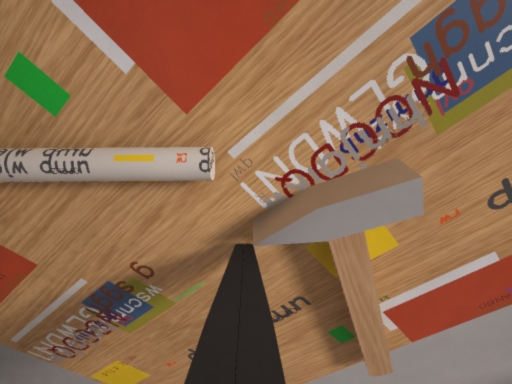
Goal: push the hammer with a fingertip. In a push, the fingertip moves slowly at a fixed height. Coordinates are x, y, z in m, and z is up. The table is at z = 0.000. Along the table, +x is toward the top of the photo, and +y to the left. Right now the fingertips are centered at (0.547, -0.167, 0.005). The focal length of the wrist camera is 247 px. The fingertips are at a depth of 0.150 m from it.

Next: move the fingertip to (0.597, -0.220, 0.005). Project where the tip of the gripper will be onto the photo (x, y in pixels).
(345, 175)

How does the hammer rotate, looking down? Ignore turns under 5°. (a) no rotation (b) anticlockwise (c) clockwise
c

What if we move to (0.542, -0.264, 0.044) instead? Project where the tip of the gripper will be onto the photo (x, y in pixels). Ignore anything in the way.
(441, 311)
